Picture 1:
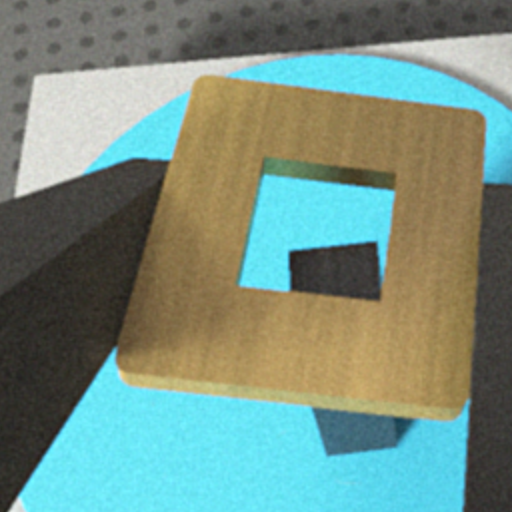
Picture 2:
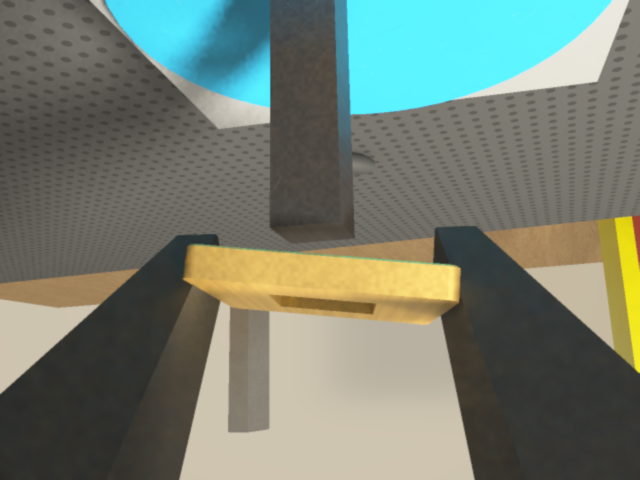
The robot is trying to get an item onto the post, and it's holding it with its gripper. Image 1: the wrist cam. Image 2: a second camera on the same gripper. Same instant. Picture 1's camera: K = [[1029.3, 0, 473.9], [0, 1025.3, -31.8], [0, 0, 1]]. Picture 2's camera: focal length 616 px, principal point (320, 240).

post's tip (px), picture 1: (335, 288)
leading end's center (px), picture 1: (318, 243)
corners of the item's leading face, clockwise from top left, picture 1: (198, 92), (482, 129), (462, 424), (115, 386)
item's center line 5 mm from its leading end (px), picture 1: (319, 227)
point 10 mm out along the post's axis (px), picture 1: (329, 257)
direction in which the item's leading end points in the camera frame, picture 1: [-0.14, 0.63, 0.76]
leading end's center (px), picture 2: (327, 276)
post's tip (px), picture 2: (314, 233)
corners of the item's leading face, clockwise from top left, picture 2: (184, 242), (463, 265), (428, 300), (235, 283)
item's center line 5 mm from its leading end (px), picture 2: (324, 303)
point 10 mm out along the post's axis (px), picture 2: (314, 288)
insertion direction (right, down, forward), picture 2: [-0.02, -0.97, 0.24]
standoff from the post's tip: 7.3 mm
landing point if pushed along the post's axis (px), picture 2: (326, 237)
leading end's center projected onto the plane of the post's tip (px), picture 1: (323, 266)

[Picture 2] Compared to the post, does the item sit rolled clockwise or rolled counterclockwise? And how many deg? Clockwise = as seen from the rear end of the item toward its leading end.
clockwise, 11°

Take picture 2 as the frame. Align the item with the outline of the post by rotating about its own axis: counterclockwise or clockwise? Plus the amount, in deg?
counterclockwise, 11°

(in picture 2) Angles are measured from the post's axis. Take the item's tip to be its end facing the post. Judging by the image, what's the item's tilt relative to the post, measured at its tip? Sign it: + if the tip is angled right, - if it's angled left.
6°

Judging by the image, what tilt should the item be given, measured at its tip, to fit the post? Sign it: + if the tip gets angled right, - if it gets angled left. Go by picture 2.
-6°

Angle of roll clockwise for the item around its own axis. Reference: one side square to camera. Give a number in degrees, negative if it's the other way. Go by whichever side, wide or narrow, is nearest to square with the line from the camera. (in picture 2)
-3

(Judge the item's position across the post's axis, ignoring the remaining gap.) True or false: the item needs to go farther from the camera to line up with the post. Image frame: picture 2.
False

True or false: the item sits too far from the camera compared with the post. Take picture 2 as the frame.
True

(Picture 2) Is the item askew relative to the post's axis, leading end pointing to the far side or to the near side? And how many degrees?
near side, 1°

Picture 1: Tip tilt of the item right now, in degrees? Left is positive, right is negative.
+6°

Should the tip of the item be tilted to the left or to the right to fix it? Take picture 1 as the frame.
The tip should be tilted to the right.
